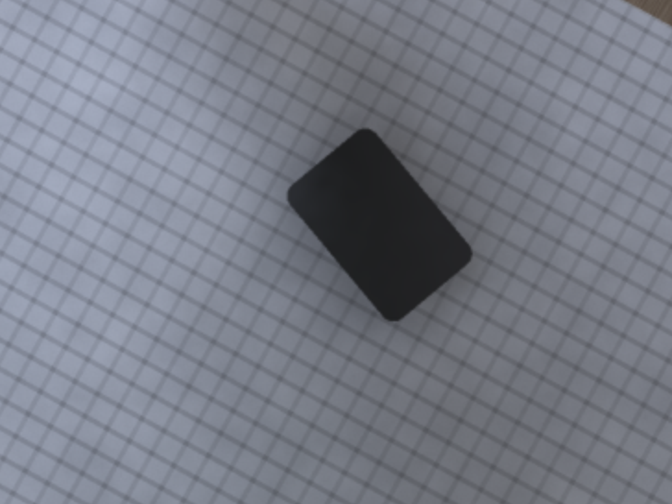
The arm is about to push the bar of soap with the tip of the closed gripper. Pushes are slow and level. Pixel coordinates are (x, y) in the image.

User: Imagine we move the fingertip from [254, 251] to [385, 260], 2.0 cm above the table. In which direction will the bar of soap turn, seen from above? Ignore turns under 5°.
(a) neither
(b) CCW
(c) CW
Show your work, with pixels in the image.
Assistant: In the image, it goes mostly right.
The center of mass is at [380, 226].
The push's line passes below the center of mass.
Pushing right, below the center of mass, turns it counterclockwise.
Answer: b
